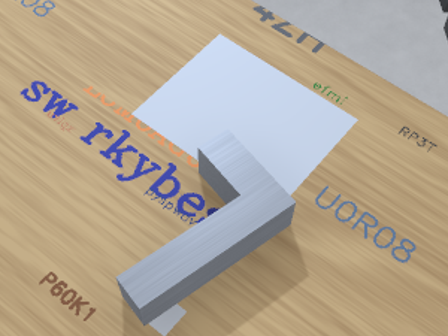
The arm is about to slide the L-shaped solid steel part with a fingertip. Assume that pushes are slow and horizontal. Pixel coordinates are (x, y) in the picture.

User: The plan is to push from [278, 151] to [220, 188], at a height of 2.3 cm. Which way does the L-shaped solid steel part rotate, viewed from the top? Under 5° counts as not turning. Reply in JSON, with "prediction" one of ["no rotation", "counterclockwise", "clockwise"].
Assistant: {"prediction": "counterclockwise"}
